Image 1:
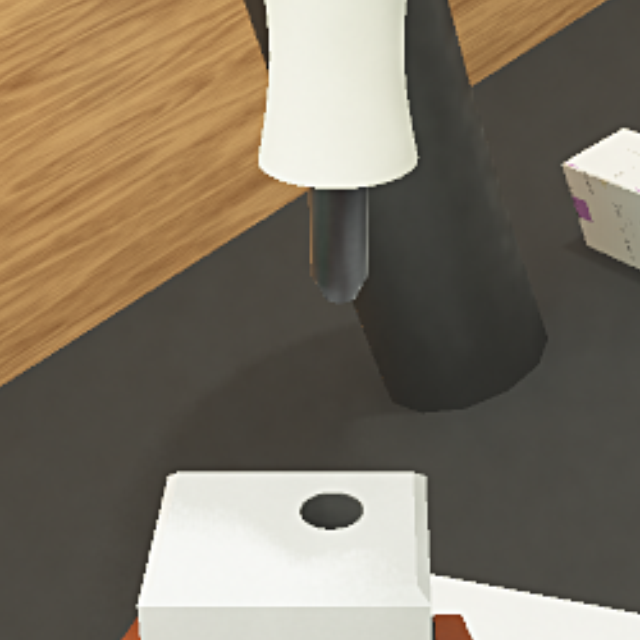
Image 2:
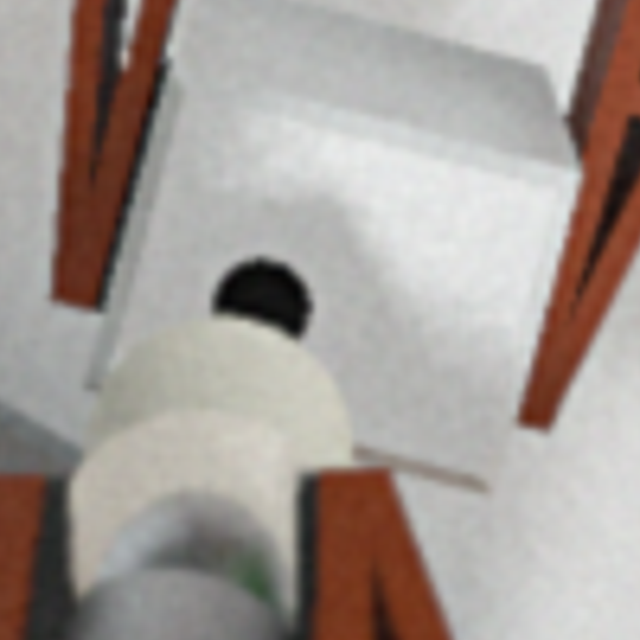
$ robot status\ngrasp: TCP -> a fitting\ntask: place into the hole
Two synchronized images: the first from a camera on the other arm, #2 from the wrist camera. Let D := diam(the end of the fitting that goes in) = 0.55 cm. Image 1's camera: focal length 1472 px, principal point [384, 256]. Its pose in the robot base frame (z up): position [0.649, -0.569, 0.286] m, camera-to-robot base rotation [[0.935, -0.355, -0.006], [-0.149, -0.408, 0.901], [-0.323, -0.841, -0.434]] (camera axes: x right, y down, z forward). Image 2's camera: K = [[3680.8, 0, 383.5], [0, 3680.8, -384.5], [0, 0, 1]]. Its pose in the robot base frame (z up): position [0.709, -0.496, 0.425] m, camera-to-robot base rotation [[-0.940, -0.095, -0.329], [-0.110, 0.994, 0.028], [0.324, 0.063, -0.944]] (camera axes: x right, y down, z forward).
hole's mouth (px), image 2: [261, 307]
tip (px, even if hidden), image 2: [228, 392]
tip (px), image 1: [340, 295]
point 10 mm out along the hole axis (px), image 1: [330, 426]
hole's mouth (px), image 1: [331, 510]
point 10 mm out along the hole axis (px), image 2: [256, 341]
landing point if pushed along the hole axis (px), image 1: [343, 509]
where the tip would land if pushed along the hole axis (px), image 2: [243, 306]
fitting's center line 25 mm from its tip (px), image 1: [336, 41]
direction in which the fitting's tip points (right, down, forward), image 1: [0.00, 0.91, 0.42]
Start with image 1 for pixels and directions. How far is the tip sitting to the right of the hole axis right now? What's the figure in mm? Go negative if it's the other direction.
1.2
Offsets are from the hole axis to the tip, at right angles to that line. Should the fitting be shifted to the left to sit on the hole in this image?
Yes
